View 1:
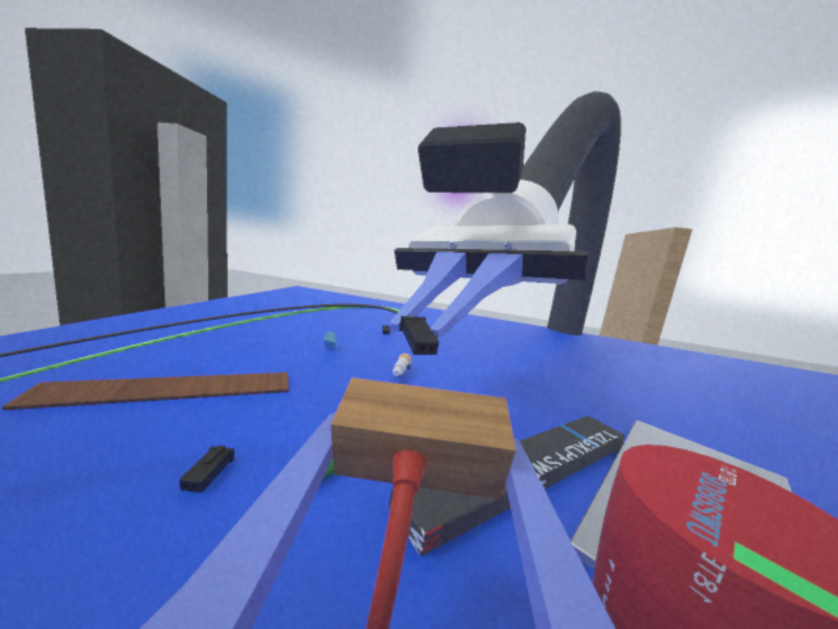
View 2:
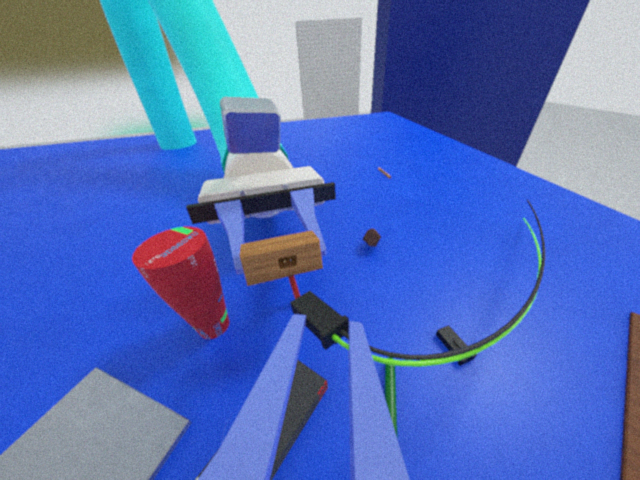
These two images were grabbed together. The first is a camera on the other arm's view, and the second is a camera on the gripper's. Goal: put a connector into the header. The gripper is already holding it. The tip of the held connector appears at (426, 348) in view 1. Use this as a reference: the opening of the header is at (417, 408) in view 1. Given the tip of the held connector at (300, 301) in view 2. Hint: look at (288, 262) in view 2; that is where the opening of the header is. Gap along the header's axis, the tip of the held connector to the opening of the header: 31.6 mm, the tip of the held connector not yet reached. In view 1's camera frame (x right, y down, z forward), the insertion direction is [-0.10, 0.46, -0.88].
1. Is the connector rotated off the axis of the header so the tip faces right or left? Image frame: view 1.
right
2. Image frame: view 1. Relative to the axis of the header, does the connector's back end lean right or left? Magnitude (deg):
left, 21°
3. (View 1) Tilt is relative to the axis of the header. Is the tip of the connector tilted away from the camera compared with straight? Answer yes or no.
no
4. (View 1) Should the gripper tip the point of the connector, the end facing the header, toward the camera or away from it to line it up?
Away from it
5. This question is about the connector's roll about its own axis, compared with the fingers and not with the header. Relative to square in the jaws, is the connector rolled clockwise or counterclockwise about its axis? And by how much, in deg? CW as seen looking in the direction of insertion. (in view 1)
counterclockwise, 16°
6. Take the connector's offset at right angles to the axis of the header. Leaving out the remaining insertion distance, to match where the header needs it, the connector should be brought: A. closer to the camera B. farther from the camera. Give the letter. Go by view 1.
A
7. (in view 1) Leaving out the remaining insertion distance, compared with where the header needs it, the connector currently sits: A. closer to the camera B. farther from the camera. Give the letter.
B
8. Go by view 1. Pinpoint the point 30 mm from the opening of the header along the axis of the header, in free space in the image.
(426, 346)
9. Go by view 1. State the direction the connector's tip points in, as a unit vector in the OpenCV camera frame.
[0.26, 0.41, -0.87]
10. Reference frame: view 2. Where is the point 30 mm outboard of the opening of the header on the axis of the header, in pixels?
(299, 294)
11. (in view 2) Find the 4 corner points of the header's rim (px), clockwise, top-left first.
(277, 258), (296, 254), (298, 265), (279, 269)
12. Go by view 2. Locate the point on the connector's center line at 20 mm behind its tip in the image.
(334, 331)
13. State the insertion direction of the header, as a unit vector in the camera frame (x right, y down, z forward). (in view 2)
[-0.27, -0.33, 0.91]
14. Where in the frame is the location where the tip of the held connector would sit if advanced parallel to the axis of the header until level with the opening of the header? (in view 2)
(288, 265)
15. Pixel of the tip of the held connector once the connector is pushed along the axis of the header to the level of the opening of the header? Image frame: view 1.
(417, 414)
